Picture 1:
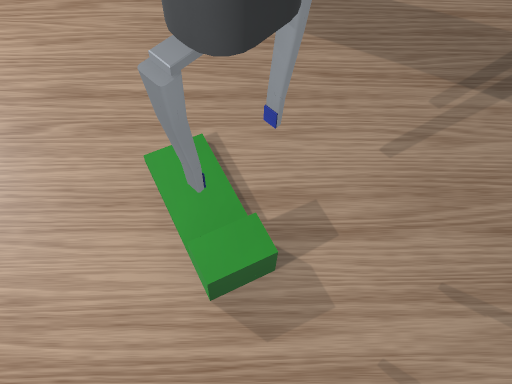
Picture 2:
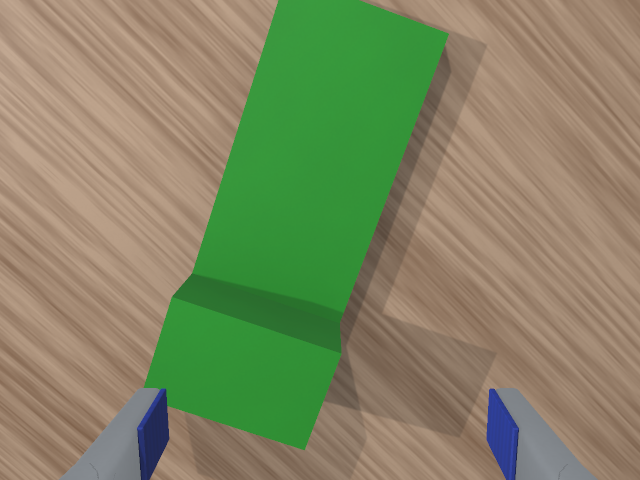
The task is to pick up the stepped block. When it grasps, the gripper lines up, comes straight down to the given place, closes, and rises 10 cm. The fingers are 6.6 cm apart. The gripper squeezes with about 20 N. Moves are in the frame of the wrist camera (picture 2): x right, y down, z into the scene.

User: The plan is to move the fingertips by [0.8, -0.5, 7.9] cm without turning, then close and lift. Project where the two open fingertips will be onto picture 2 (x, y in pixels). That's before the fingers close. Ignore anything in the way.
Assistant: [250, 329] and [444, 329]

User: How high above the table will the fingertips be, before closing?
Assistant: 3.2 cm

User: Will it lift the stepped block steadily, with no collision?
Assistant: No.
